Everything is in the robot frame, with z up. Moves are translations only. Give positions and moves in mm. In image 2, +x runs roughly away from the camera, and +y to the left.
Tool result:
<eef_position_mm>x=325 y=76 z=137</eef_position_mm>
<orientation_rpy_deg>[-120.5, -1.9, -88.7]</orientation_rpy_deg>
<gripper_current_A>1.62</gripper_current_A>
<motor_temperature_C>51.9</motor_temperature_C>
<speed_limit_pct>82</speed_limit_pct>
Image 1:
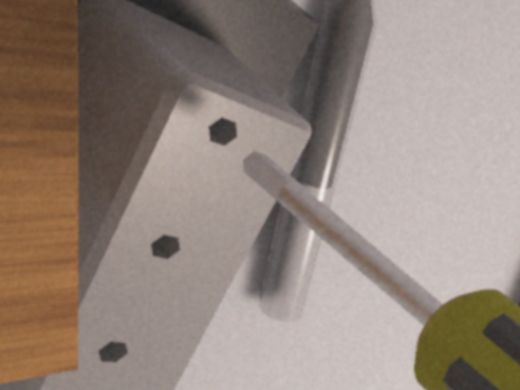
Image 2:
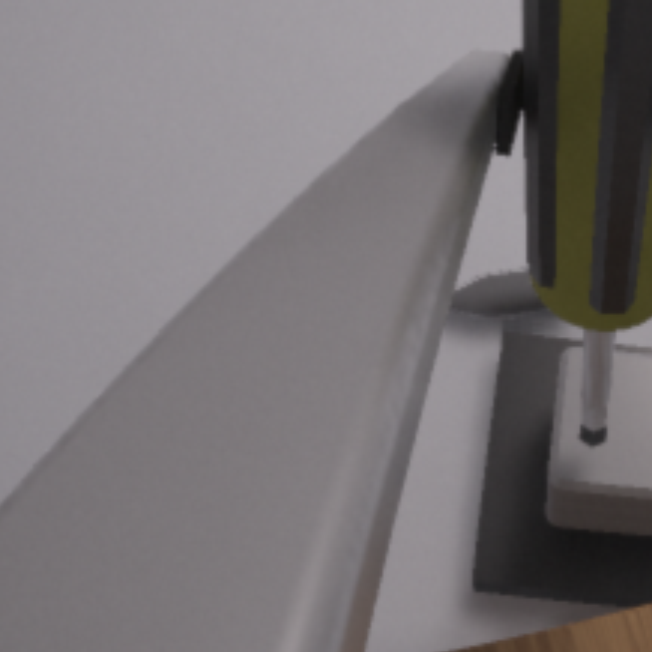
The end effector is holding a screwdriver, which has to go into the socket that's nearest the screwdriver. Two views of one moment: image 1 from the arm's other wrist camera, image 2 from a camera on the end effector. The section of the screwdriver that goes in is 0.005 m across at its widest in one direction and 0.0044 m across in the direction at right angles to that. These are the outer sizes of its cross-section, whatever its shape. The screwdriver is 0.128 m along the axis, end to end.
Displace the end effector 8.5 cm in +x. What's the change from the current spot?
x=85 y=0 z=0
